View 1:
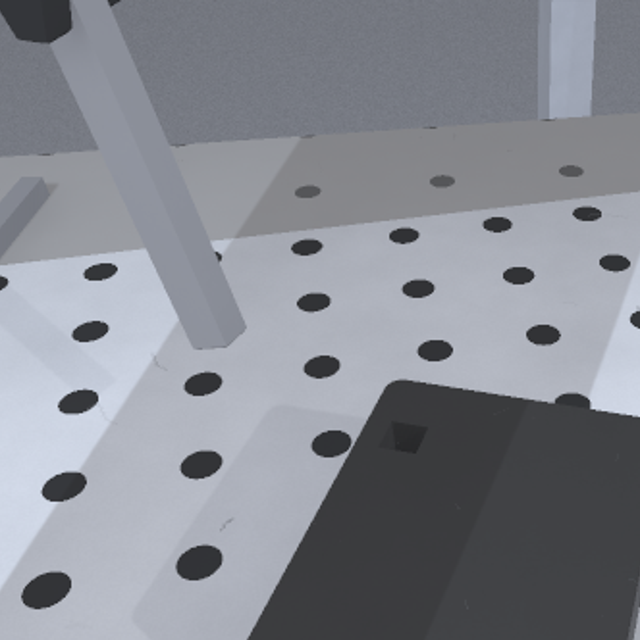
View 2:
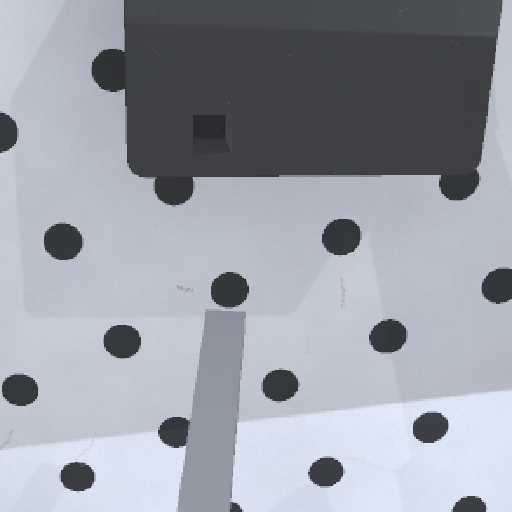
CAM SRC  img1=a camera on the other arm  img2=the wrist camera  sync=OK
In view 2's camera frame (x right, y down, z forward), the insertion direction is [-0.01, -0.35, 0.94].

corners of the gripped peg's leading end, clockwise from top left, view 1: (197, 349), (215, 333), (244, 331), (226, 347)
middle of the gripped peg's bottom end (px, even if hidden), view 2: (225, 324)

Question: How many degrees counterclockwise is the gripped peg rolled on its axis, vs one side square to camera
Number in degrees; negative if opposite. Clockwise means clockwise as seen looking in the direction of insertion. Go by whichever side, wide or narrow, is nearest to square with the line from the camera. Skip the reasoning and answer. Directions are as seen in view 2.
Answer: 4
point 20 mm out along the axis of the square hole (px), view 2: (219, 155)
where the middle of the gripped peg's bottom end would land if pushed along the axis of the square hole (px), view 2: (218, 286)
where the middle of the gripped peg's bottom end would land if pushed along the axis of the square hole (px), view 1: (244, 416)
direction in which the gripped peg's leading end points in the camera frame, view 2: [0.13, -0.57, 0.81]
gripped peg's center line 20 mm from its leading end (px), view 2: (217, 394)
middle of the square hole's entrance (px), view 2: (212, 134)

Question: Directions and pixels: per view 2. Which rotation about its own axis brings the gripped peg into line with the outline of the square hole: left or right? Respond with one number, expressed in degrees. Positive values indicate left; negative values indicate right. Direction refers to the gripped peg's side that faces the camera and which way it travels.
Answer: 0
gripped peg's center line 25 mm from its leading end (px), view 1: (165, 215)

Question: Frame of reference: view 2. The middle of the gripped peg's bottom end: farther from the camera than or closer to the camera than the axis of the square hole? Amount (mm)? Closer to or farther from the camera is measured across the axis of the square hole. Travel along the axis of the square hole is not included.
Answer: 33.5 mm farther
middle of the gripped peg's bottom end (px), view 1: (221, 340)

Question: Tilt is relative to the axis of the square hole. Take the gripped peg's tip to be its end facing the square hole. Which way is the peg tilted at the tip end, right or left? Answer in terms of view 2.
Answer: Right

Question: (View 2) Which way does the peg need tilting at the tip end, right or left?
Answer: Left
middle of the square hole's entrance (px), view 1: (403, 437)
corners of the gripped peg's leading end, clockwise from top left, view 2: (209, 309), (242, 312), (241, 338), (208, 335)

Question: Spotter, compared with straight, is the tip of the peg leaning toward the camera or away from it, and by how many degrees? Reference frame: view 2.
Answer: Toward the camera, 12°

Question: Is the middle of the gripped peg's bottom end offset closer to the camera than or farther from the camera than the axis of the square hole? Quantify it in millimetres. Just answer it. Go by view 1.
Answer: 16.0 mm farther

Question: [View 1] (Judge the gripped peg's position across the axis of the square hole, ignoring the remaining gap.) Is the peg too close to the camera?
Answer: No.
